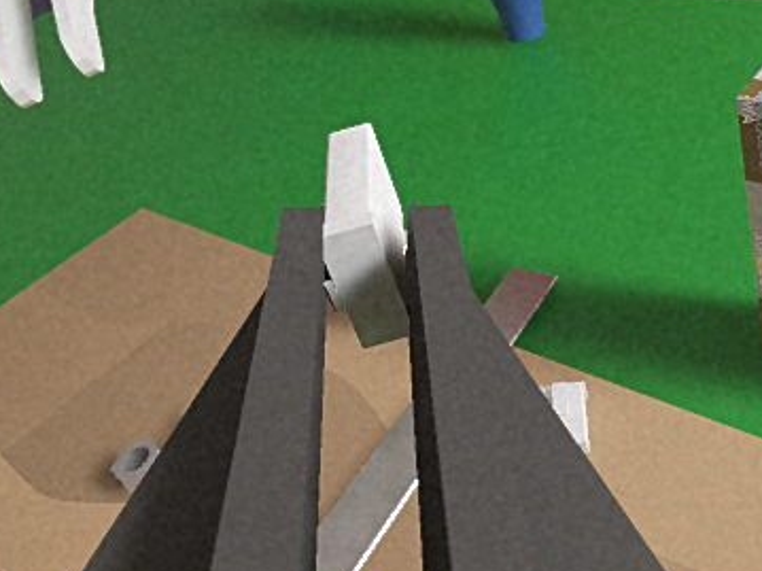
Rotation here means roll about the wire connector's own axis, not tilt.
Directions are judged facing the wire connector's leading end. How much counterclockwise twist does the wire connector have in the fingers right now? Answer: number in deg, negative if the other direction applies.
-18

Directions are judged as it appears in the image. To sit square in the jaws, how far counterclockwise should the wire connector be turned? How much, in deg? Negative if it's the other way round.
-18

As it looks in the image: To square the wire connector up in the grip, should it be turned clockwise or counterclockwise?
Clockwise
